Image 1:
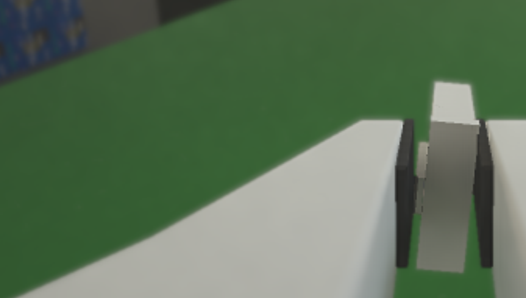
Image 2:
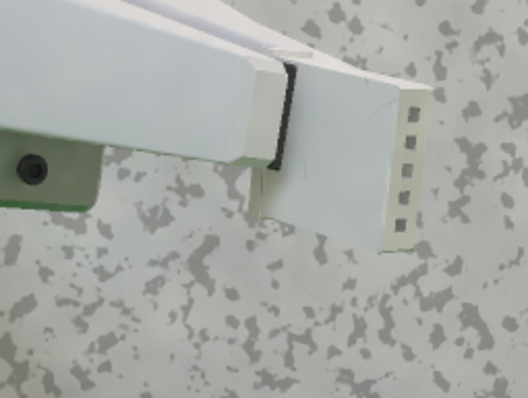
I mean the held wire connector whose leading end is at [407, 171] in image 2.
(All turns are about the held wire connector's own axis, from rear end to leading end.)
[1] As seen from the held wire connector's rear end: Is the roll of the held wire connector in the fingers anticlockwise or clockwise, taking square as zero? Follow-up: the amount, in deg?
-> 5.6 degrees clockwise

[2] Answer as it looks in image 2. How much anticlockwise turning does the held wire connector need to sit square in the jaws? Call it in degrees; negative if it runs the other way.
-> -5.6

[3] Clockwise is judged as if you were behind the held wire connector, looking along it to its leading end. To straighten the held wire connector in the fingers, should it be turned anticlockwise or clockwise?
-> Anticlockwise
